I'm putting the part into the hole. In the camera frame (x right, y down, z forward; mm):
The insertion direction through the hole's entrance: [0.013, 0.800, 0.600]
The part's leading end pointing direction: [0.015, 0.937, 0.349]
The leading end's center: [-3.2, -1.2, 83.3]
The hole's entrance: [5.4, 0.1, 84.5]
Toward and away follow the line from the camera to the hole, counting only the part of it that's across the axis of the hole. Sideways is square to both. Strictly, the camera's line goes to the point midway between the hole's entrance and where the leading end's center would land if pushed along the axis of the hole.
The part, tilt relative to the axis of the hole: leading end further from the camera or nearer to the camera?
nearer
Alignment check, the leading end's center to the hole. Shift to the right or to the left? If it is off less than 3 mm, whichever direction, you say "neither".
right
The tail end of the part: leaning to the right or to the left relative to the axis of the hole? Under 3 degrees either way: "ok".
ok
